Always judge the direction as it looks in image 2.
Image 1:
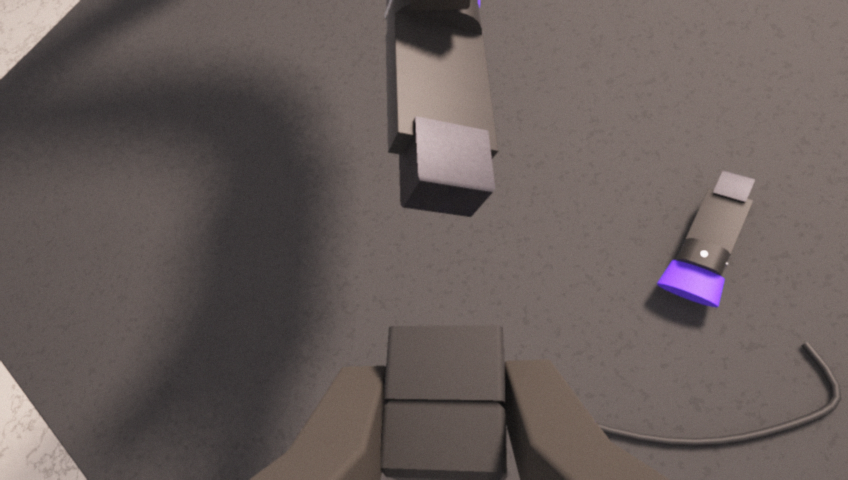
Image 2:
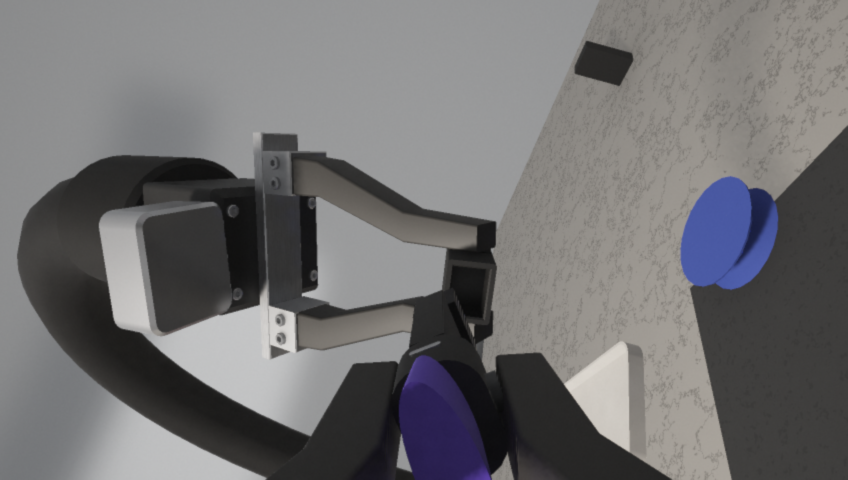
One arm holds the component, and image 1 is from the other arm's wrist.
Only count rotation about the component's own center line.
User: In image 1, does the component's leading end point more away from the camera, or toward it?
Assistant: Toward
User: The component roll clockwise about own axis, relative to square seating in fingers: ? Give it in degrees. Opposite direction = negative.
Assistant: -18
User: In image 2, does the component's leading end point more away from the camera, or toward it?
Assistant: Away
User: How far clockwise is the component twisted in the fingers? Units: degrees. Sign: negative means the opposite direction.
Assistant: -18
